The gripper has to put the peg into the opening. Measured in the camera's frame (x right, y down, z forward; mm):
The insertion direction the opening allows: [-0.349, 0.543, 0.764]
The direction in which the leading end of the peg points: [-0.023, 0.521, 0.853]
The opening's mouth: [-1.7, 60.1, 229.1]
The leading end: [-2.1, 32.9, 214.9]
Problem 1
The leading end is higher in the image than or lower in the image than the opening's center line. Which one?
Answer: Higher
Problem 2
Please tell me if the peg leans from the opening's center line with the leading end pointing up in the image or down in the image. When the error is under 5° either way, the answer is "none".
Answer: none
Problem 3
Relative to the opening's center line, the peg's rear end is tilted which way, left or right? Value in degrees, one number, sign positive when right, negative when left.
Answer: -19.1
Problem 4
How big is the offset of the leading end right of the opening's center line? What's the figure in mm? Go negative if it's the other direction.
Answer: -10
